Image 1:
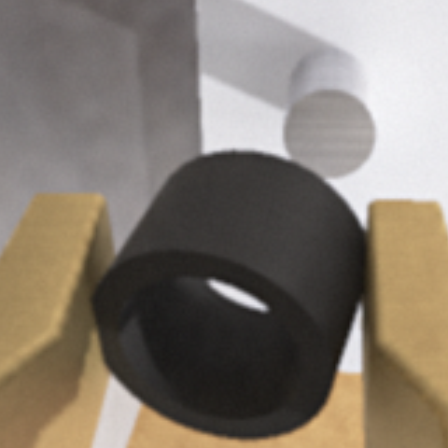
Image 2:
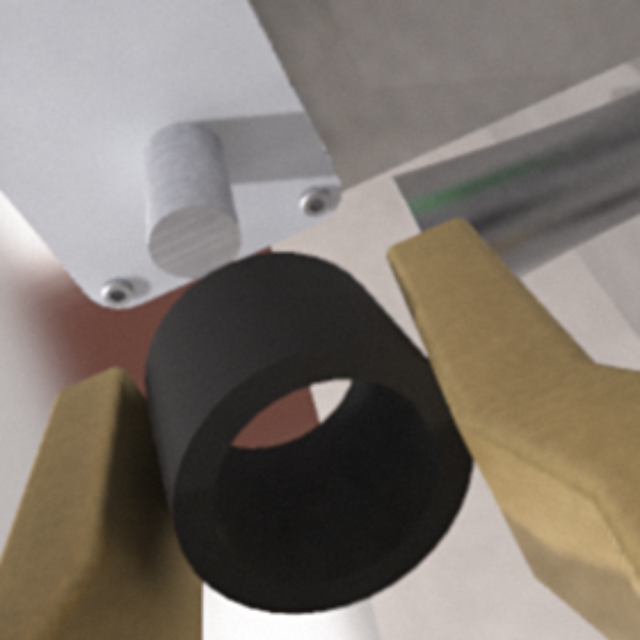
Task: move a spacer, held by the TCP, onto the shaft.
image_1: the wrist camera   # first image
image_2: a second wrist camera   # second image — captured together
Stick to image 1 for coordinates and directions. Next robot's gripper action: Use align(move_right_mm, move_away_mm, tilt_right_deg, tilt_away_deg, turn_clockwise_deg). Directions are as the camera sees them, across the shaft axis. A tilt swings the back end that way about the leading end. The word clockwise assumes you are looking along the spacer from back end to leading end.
align(7.8, -4.1, 12, -13, 0)
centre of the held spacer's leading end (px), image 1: (260, 246)
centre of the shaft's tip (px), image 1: (329, 135)
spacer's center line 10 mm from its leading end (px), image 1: (234, 299)
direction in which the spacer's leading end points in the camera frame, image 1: [0.25, -0.64, 0.72]
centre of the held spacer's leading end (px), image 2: (268, 366)
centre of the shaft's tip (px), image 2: (194, 243)
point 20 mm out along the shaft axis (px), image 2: (208, 349)
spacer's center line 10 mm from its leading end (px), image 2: (297, 423)
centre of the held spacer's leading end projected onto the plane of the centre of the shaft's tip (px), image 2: (234, 202)
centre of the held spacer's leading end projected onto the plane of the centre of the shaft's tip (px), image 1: (273, 158)
